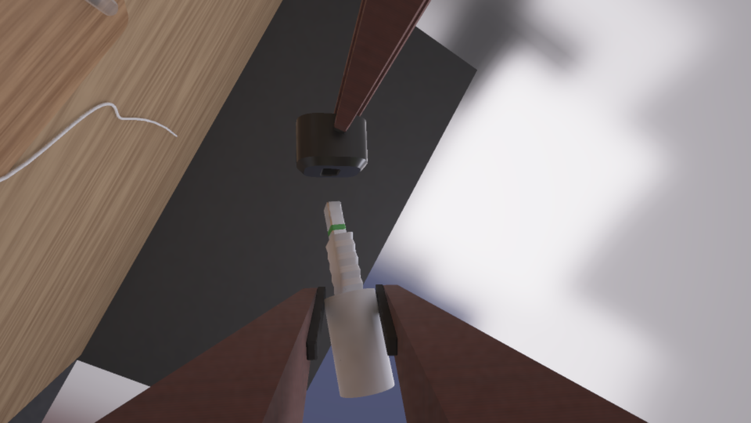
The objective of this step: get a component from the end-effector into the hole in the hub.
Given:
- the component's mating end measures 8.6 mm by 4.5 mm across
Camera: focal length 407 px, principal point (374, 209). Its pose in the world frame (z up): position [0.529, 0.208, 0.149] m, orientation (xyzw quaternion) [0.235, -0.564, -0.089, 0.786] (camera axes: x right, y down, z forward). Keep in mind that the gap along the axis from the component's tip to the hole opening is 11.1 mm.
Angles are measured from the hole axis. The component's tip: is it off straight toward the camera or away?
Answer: Away, by 7°.
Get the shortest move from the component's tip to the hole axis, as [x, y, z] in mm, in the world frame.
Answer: [-1.5, 0.0, 0.1]
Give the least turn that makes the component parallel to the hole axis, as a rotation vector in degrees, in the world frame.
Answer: [-7, -4, 8]
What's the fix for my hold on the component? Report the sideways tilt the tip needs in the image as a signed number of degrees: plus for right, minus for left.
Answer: 9°
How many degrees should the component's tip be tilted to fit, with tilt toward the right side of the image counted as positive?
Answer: 9°
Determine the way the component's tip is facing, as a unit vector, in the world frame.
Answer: [-0.20, -0.81, -0.55]
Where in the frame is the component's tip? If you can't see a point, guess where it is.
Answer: (331, 205)
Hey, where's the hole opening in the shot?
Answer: (330, 172)
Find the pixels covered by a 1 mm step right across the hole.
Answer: 3.1
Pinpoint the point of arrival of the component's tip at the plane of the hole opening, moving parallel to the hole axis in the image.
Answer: (331, 171)
